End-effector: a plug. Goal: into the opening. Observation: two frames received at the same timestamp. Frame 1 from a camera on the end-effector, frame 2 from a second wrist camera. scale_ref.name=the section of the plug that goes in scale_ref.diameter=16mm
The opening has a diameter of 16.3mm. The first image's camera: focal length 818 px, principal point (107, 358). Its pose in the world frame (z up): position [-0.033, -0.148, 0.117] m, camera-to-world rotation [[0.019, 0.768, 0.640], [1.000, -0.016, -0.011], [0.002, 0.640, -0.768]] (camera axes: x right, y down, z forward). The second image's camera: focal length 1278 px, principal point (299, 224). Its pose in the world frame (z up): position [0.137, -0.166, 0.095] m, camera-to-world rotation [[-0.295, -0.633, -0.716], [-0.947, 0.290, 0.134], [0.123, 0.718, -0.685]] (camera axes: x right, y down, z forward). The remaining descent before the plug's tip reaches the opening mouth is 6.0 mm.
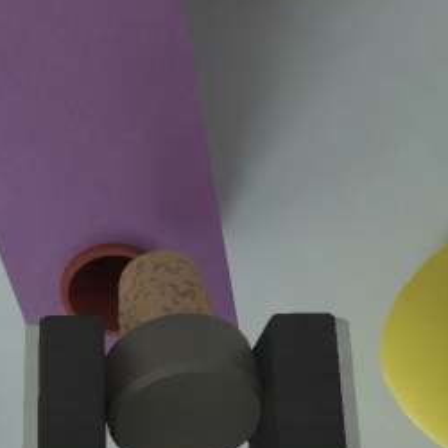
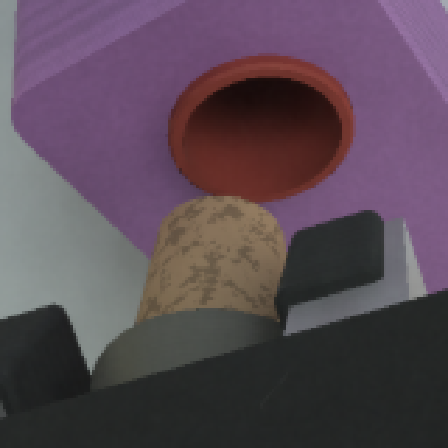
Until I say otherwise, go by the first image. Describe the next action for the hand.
Tilt the plug's back end 5 degrees to the left and 6 degrees nearer to the camera, pivoting on its tip. Shift the plug 8 mm to the left and 6 mm further from the camera. Then slide it straight in.

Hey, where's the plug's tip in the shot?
(159, 282)

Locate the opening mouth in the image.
(114, 294)

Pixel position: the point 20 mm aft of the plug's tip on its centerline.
(177, 369)

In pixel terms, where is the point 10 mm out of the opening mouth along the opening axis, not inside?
(114, 329)

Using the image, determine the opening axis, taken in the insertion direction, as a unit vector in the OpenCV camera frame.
[0.00, -0.64, 0.77]

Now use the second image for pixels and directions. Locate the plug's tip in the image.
(220, 243)

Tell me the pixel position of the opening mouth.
(262, 139)

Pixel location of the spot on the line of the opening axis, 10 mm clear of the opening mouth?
(273, 208)

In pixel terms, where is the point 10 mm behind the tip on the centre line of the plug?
(217, 314)

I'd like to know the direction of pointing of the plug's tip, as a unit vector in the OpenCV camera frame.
[-0.01, -0.67, 0.74]

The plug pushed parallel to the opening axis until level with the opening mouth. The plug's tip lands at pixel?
(216, 202)

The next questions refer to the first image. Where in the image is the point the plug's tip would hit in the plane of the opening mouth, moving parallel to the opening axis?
(157, 261)

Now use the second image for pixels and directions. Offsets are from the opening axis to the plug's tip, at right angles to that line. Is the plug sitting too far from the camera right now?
Yes

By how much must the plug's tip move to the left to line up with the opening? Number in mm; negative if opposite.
-6
